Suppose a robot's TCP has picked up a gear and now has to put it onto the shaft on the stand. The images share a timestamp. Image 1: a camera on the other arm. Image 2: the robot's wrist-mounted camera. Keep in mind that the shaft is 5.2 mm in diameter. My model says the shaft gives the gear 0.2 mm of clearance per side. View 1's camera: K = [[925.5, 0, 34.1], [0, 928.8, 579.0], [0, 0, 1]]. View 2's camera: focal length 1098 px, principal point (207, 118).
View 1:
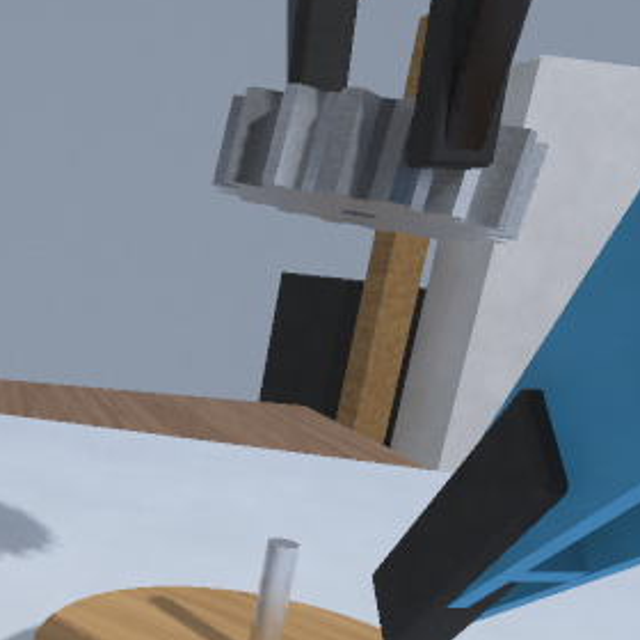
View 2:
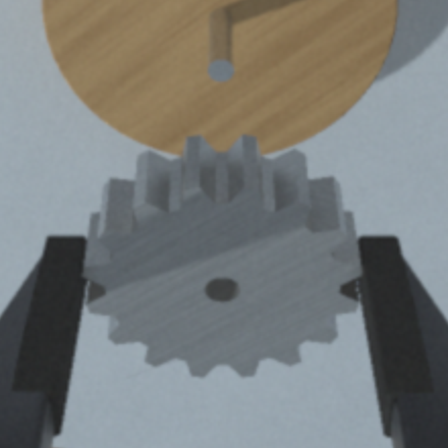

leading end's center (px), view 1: (358, 213)
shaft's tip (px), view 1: (283, 543)
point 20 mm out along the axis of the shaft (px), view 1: (307, 422)
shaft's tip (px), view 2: (220, 70)
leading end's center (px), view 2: (221, 235)
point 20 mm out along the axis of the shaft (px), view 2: (221, 125)
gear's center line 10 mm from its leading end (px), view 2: (222, 281)
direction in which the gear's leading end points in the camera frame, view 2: [0.00, -0.62, 0.78]
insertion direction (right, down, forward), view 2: [0.01, -0.55, 0.84]
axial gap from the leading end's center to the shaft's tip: 50.6 mm
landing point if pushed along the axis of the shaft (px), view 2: (221, 76)
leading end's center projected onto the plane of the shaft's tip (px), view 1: (291, 543)
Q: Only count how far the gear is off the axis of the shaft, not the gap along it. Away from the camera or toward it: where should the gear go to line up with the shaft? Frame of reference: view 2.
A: Toward it
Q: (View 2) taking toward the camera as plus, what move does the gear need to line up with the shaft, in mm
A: +1.4 mm
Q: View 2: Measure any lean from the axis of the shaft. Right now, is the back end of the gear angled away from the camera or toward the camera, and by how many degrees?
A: Away from the camera, 5 degrees
